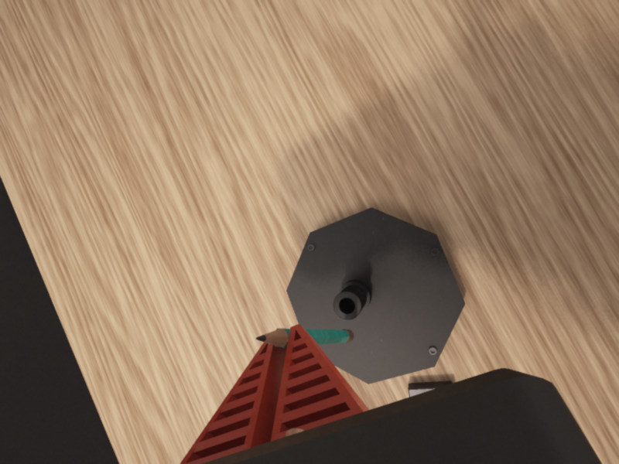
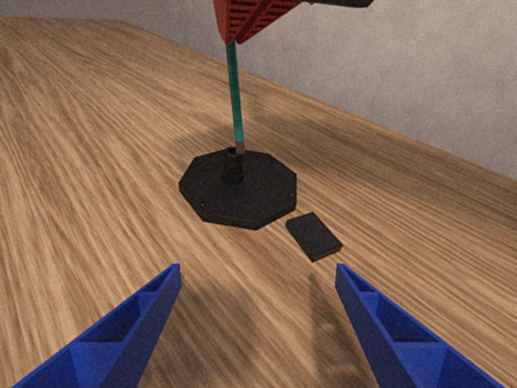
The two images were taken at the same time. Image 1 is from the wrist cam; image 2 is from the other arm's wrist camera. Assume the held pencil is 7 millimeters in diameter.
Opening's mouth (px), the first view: [346, 305]
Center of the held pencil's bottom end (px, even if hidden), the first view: [348, 335]
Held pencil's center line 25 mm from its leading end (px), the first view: [334, 336]
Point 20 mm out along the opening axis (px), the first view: [339, 314]
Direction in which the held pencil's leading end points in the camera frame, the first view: [0.36, 0.26, 0.90]
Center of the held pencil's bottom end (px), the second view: [240, 153]
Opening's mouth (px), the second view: [233, 151]
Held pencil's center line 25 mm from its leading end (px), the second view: [237, 121]
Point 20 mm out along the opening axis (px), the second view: [234, 129]
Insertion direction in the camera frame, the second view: [-0.11, 0.76, 0.64]
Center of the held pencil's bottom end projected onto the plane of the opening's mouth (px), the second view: [240, 160]
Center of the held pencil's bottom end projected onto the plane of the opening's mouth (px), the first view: [350, 332]

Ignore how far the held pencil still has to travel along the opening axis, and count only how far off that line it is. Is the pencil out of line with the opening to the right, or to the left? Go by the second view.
right

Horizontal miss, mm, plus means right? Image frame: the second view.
5.8 mm

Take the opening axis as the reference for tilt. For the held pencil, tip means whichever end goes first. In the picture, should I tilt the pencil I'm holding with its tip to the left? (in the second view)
Yes

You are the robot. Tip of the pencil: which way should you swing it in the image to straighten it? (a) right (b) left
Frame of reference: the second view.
b

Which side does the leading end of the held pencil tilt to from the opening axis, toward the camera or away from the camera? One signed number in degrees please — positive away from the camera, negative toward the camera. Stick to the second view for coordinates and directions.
-15

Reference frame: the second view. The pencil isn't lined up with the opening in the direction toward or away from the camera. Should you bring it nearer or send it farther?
Farther

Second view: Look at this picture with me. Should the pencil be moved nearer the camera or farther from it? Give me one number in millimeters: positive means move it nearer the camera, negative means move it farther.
-14.2 mm
